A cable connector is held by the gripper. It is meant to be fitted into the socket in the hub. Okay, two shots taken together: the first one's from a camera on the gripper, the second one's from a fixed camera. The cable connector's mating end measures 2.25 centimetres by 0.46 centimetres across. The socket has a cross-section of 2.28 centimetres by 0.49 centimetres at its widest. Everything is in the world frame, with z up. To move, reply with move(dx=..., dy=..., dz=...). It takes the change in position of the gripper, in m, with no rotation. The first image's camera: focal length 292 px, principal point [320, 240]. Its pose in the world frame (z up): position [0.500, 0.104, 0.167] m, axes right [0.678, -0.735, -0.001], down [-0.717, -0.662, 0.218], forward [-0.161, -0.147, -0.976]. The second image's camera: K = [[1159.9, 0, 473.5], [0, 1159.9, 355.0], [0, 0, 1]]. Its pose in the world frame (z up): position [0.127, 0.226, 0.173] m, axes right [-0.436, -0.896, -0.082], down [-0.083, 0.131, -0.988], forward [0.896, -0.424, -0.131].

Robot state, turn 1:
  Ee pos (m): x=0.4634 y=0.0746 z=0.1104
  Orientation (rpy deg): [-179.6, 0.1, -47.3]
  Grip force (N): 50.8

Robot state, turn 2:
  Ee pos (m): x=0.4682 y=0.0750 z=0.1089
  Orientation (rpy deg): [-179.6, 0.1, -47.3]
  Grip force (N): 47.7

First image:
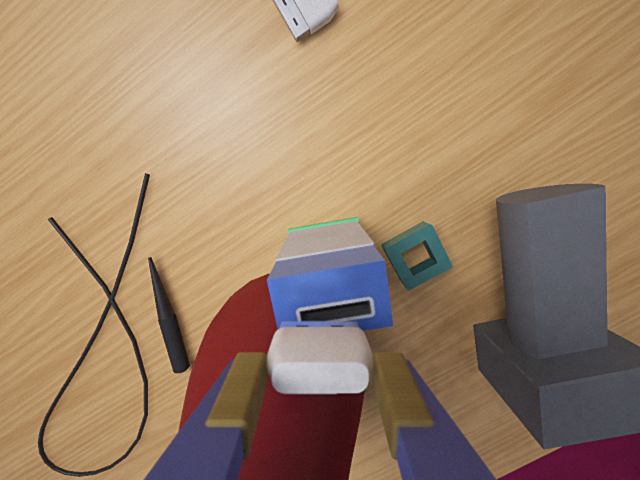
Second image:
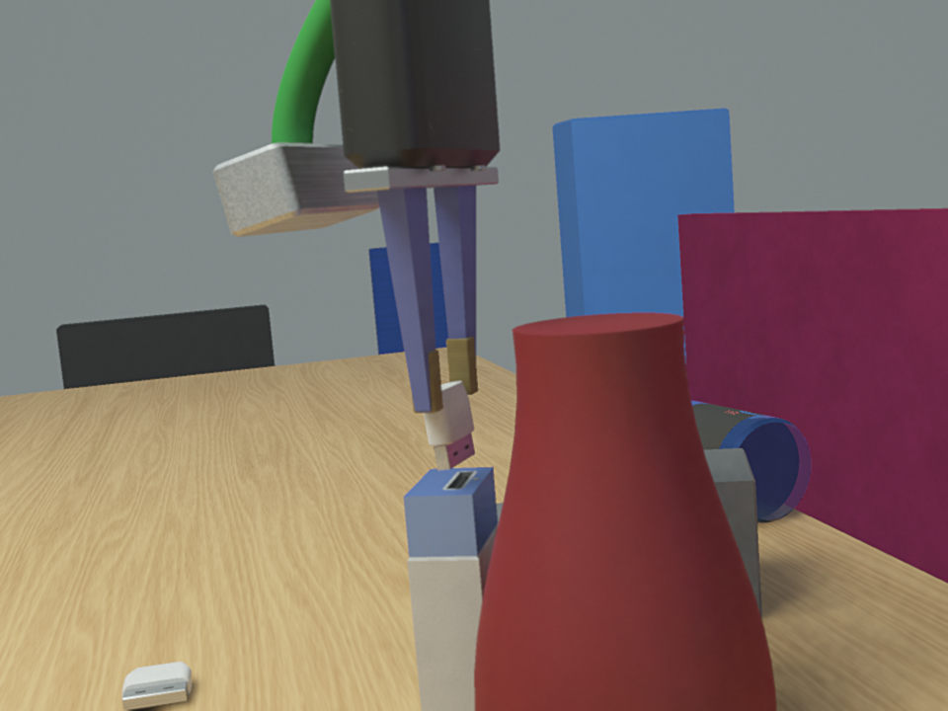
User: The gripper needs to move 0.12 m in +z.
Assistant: move(dx=0.0000, dy=0.0000, dz=0.1200)
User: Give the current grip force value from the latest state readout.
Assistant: 47.7 N
